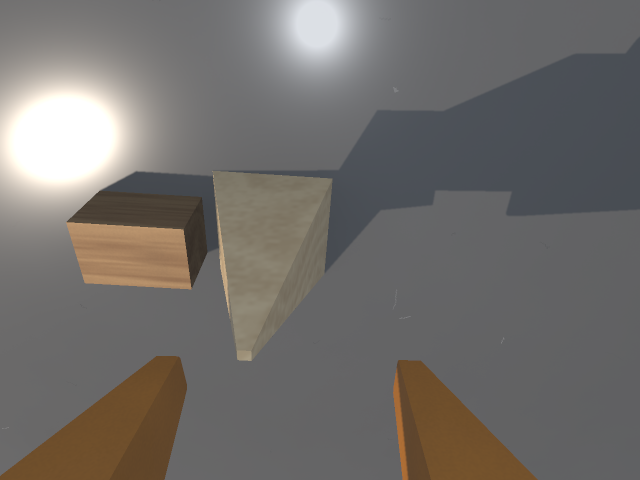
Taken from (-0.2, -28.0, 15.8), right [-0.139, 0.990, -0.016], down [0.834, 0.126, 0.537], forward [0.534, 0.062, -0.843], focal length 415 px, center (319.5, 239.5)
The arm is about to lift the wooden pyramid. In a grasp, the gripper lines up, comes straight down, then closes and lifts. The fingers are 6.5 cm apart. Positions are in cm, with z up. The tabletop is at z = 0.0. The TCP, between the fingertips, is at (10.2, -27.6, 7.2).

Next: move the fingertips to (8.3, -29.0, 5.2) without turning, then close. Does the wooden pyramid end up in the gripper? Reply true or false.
true

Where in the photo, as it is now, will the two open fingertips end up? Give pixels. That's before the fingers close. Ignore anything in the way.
(158, 275) and (360, 279)

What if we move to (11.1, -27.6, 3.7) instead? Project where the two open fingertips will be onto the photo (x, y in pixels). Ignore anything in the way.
(210, 315) and (377, 317)

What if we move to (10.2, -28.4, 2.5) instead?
(198, 275) and (360, 277)

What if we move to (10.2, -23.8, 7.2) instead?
(306, 384) and (514, 388)

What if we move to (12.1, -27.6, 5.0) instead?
(203, 356) and (375, 359)

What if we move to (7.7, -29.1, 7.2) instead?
(126, 304) and (365, 308)

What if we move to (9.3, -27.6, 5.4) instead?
(199, 309) and (393, 312)

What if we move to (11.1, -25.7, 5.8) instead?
(251, 360) and (436, 364)
